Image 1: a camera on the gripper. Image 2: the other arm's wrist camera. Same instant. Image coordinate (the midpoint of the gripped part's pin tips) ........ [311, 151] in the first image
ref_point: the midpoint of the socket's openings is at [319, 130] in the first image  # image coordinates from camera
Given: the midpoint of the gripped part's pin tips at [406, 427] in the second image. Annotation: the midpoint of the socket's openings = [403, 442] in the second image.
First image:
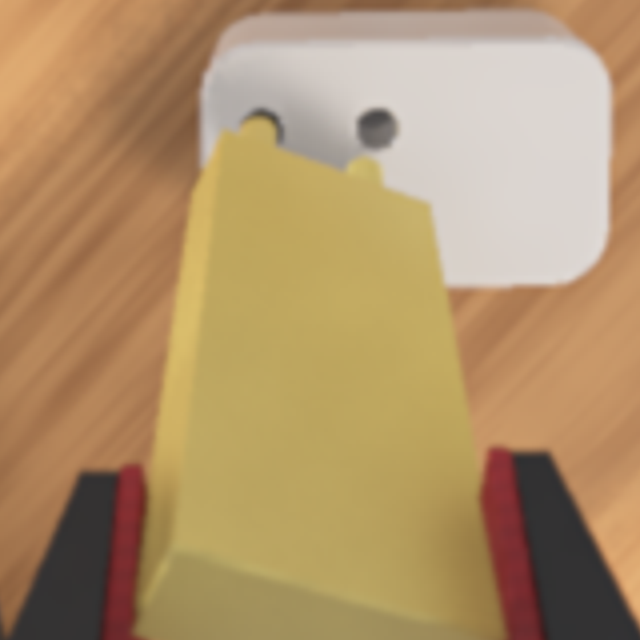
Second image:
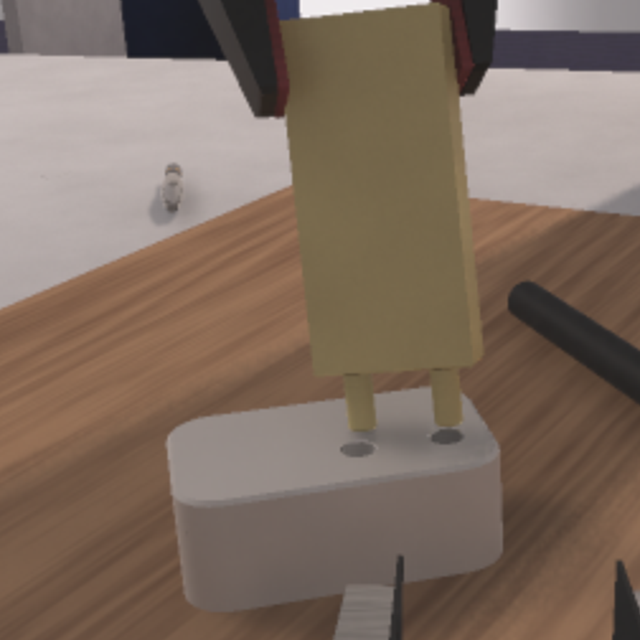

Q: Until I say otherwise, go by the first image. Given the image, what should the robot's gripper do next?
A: Swing the gripped part's back end 14° towards the camera, pivoting on its tip. Roll it 24° counterclockwise, as seen from its back end. Shift the gripped part 1.3 mm right and 2.6 mm towards the camera. Then slide it straight in.

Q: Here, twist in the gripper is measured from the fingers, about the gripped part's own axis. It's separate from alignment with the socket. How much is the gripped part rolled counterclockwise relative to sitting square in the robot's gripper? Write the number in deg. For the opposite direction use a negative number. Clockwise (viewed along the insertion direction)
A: -24

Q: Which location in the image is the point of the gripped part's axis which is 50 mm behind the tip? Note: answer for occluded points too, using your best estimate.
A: [315, 403]

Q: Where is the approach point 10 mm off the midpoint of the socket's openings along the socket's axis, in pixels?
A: [320, 151]

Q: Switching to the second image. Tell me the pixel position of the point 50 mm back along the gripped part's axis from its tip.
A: [378, 162]

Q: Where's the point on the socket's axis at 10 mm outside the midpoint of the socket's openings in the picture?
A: [400, 393]

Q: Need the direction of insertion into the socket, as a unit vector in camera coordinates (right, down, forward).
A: [0.04, 0.94, 0.35]

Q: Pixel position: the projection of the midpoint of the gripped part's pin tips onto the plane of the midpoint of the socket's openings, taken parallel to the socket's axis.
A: [406, 435]

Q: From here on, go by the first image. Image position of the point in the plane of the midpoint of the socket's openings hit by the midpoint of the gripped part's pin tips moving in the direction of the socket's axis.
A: [311, 147]
